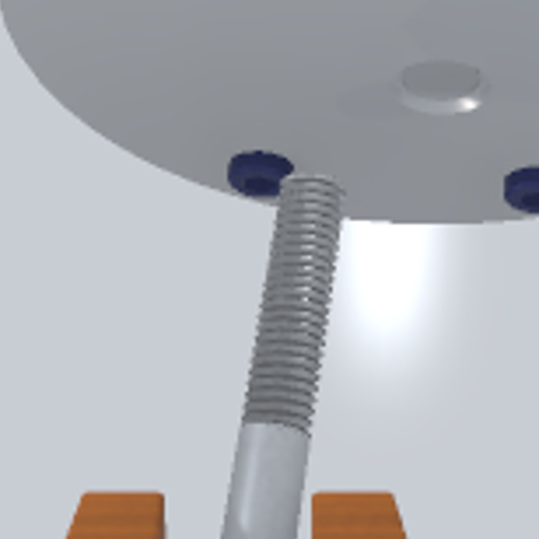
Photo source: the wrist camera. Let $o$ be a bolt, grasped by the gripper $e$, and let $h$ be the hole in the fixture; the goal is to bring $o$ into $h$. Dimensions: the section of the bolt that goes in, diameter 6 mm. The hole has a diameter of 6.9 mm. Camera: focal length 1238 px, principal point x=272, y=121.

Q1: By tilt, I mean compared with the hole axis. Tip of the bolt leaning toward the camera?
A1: Yes

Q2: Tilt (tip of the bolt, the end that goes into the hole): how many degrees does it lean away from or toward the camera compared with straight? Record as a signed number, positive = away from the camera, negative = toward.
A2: -2.9°

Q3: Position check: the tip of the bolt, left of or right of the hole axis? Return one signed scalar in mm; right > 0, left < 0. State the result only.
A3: -10.6

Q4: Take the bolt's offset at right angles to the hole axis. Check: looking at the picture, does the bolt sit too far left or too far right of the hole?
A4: Too far left

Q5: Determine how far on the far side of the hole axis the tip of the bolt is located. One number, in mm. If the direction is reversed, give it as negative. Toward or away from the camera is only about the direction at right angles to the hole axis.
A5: 5.2

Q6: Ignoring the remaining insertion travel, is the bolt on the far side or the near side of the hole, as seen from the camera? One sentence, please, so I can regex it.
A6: It is on the far side.

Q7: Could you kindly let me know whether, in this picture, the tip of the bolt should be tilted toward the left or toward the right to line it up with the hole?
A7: The tip should be tilted toward the left.
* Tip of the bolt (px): x=314, y=184
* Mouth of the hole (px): x=440, y=88
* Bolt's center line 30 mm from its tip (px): x=259, y=534
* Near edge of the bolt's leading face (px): x=313, y=171
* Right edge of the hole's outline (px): x=480, y=90
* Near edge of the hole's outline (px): x=443, y=67
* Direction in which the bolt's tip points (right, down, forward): [0.16, -0.88, 0.44]
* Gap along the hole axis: 7.4 mm
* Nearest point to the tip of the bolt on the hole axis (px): x=439, y=163
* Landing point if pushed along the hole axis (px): x=319, y=112
